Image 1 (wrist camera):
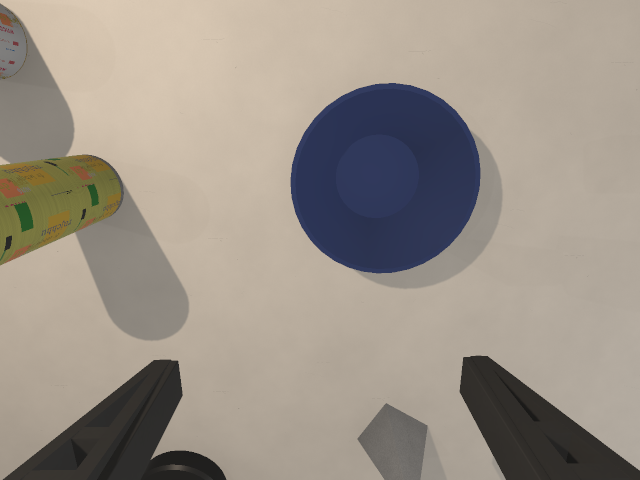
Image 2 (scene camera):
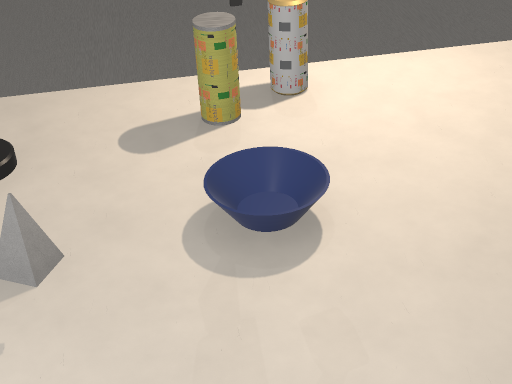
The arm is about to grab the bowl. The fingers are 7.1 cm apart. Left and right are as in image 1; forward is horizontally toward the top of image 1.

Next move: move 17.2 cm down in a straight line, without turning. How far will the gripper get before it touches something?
All the way
